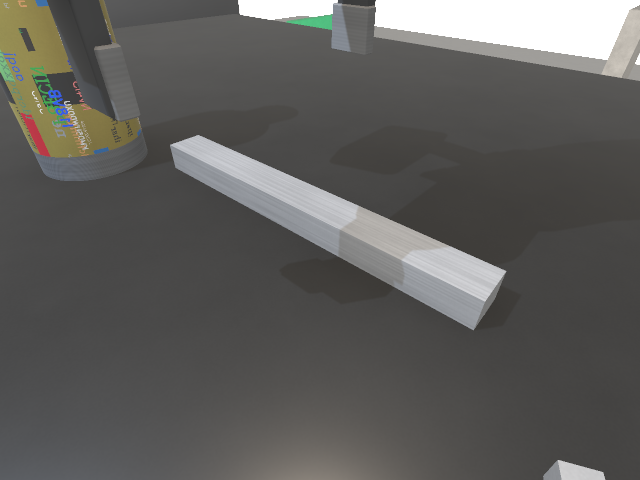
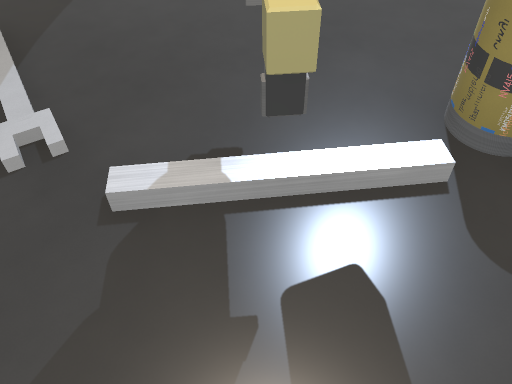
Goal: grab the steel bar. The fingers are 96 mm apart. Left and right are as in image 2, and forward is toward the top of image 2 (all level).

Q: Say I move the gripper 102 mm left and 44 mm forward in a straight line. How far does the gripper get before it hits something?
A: All the way
